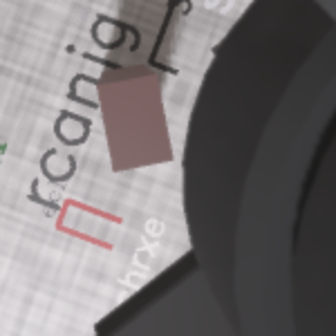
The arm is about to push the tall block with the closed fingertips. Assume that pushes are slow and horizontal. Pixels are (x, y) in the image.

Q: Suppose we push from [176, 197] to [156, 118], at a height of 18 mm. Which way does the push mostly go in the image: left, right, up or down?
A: up

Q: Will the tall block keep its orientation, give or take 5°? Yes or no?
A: No
